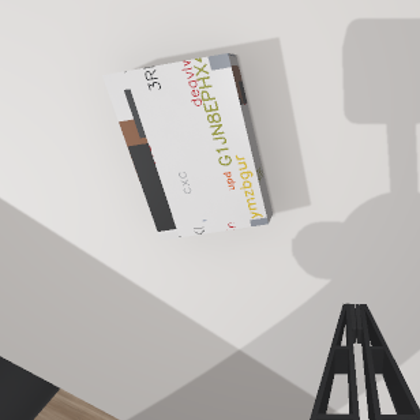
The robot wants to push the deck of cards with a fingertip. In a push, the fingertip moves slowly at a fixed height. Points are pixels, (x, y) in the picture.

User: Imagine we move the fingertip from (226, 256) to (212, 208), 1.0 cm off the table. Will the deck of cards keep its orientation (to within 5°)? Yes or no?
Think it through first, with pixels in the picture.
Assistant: In the picture, it goes mostly up.
The center of mass is at (196, 151).
The push's line passes through the center of mass.
Pushing up, through the center of mass, slides it with almost no turn.
Answer: Yes
